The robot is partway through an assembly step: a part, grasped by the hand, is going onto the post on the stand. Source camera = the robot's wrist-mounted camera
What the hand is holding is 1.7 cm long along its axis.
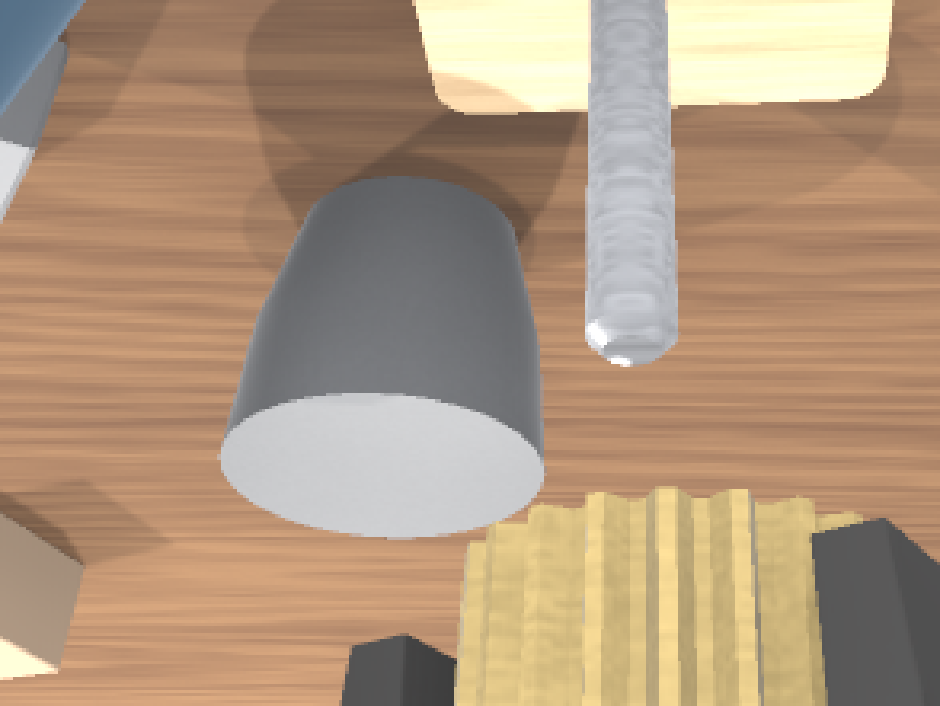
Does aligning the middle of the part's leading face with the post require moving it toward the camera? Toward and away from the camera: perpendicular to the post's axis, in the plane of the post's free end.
Yes
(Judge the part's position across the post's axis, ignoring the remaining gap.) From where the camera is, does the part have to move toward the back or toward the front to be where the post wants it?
front
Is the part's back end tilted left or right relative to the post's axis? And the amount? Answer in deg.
Left, 1 degree
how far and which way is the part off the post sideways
3 mm right
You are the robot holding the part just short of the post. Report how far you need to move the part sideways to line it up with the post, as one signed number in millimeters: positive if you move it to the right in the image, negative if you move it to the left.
-3 mm
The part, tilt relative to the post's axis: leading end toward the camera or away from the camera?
Toward
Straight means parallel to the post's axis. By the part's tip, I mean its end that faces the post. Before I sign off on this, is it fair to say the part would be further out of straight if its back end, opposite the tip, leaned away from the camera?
Yes
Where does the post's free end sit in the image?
(632, 351)
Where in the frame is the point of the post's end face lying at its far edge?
(632, 365)
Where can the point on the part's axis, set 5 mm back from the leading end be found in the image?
(684, 646)
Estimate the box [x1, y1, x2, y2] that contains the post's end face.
[602, 335, 661, 365]
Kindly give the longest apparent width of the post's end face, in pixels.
59 px
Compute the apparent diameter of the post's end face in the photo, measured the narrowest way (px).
30 px
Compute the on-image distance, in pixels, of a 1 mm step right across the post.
13.9
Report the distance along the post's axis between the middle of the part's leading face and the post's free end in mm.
14 mm
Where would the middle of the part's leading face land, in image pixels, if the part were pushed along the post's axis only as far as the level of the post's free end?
(676, 381)
